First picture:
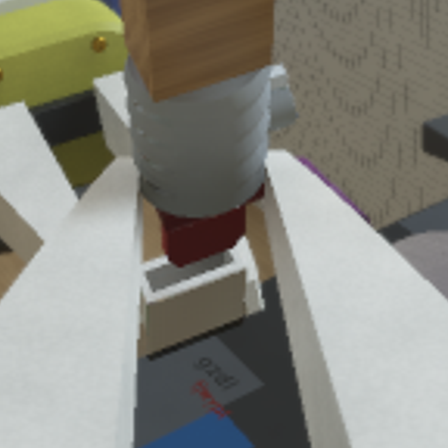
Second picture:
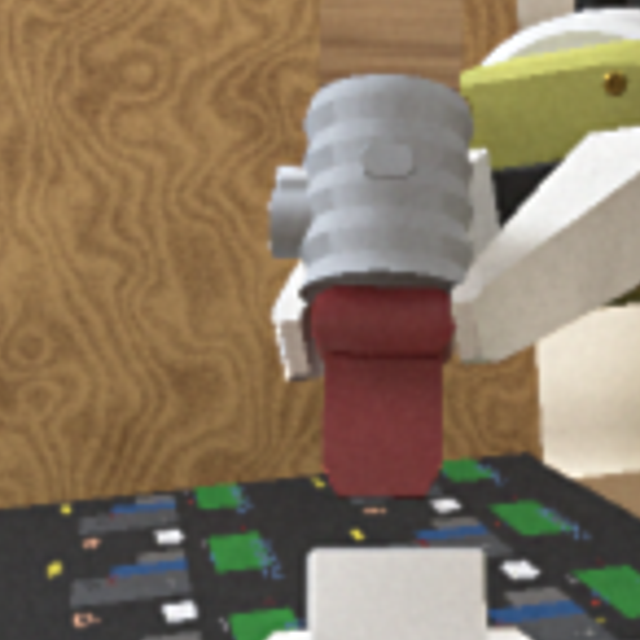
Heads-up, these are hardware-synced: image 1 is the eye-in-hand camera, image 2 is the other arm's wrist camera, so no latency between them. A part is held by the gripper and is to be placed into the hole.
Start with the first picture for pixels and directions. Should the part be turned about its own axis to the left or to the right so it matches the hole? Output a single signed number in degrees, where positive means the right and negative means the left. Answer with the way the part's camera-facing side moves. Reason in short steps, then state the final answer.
Across its tip, its midline runs from (177, 263) to (231, 243)
Matched to the hole, that would run from (177, 263) to (231, 242)
So it's rolled about 1° to the left
Answer: +1
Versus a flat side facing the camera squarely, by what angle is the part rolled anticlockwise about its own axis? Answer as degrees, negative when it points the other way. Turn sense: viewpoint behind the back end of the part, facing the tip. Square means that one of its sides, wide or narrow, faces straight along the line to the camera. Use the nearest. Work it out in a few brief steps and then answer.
Across its tip, its midline runs from (177, 263) to (231, 243)
Square to the camera, that would run from (175, 254) to (234, 252)
So it's rolled about 20° anticlockwise
Answer: +20
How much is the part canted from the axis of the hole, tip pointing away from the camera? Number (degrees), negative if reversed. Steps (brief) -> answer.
Tip at (204, 253)
50 mm back along its center line: (198, 84)
If it were straight, that would be at (208, 85)
The difference has a component of 1.1 px further from the camera
At about 4.54 px/mm, that's 1.1 / 4.54 = 0.2 mm
Its back end leans asin(0.2 / 50) = 0° that way
Answer: 0
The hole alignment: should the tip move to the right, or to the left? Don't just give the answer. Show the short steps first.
Tip at (204, 253), hole at (189, 266)
Gap along the axis ≈ 8.6 mm
Pushed straight in, it lands at (204, 276)
Its miss has a component of 14.7 px to the right
Scale that way ≈ 4.87 px/mm
Offset = 14.7 / 4.87 = 3.0 mm
Answer: left
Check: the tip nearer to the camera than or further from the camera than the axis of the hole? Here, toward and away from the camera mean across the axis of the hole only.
nearer
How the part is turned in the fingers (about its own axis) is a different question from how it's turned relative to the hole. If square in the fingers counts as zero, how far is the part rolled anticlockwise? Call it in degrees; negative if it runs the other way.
+20
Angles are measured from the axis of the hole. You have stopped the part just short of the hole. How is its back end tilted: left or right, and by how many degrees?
Left, 2°
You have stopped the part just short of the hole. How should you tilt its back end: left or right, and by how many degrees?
Right, 2°
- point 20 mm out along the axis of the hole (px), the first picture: (190, 210)
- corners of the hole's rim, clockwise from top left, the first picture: (143, 272), (225, 241), (235, 261), (152, 293)
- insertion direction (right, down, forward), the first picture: [-0.02, 0.73, 0.68]
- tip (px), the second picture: (381, 496)
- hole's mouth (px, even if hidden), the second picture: (396, 555)
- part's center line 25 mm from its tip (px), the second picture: (385, 320)
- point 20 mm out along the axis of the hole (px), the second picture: (394, 409)
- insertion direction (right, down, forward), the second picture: [0.02, 0.97, -0.24]
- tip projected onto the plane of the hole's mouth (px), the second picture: (381, 559)
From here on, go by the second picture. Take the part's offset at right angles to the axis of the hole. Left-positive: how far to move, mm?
-1.9 mm
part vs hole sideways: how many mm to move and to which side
1.9 mm, right
